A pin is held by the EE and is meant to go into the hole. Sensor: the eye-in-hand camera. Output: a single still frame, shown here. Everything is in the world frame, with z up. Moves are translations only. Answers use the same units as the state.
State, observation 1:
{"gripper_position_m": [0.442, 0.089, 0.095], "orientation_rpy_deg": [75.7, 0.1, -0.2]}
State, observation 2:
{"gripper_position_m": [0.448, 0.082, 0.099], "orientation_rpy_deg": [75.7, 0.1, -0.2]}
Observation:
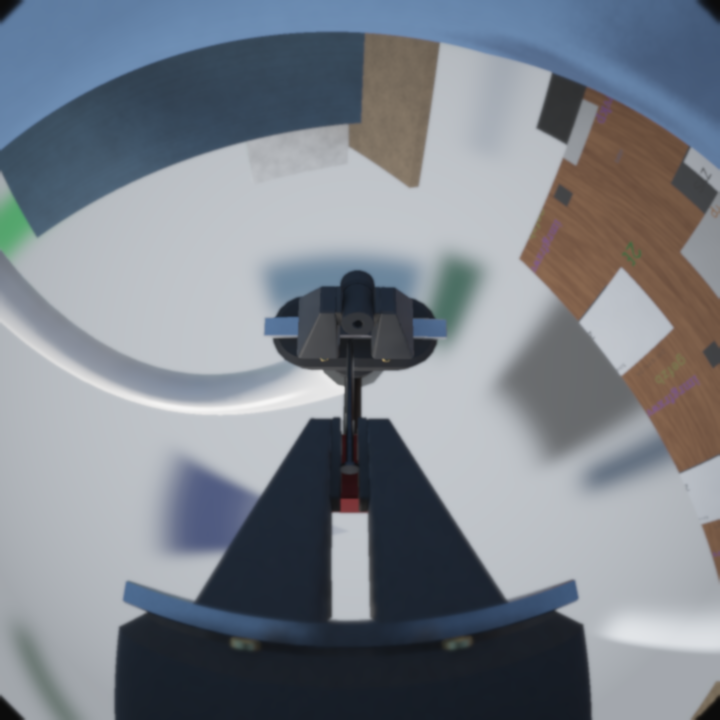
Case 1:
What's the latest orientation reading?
[75.7, 0.1, -0.2]
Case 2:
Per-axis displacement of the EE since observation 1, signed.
[0.006, -0.007, 0.004]
